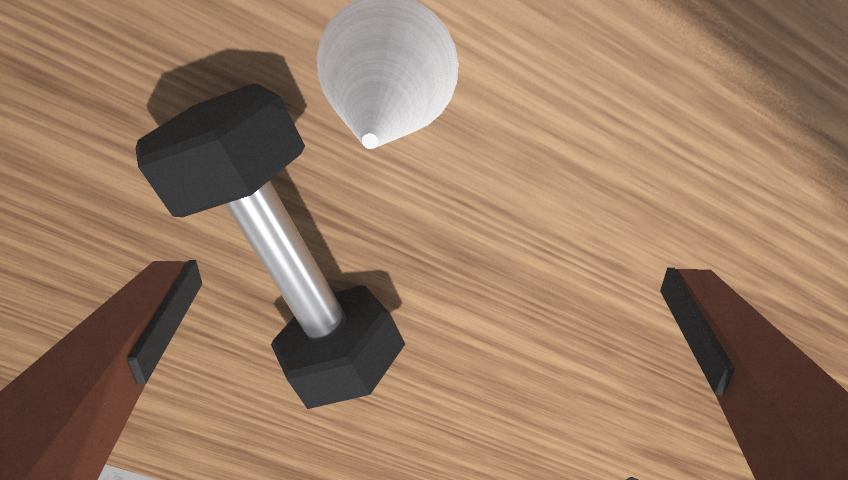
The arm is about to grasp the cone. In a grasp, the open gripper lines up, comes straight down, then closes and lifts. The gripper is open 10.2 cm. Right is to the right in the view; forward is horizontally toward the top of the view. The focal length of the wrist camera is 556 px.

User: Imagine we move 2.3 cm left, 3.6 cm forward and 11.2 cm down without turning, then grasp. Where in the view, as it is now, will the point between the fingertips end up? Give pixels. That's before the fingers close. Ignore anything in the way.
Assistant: (367, 1)

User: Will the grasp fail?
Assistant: Yes.

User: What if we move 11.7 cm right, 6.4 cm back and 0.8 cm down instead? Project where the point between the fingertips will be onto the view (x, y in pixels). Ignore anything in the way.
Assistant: (829, 436)

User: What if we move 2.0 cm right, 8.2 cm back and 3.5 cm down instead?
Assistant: (487, 398)

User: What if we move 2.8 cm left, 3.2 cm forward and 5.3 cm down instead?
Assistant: (328, 57)

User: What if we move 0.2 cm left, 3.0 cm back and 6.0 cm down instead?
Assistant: (424, 239)
